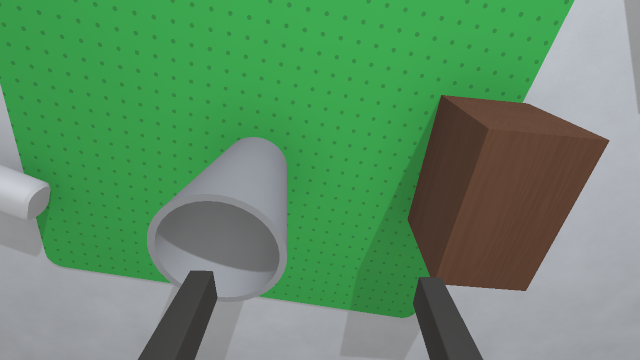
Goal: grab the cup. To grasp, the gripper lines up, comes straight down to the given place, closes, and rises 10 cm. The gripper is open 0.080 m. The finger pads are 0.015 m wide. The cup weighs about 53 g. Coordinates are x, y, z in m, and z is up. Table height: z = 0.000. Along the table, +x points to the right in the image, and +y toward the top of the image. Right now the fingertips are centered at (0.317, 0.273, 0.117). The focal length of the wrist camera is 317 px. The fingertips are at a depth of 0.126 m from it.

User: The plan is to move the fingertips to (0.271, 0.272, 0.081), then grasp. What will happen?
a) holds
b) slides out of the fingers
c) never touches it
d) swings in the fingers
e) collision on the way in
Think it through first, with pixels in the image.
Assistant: Open fingertips: (145, 231) and (304, 236)
Their height above the table: 0.081 m
Way in: clear.
The fingers overlap it by 0.013 m from their tips.
Width at the pads: 0.063 m
Once gripped, the pads press on it head-on.
Weight: about 53 g
Center of mass: (241, 199), 0.001 m horizontally from the middle of where it's gripped
The pads can hold that.
Answer: a

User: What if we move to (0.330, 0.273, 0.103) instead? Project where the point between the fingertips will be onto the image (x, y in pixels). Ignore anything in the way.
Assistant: (345, 264)
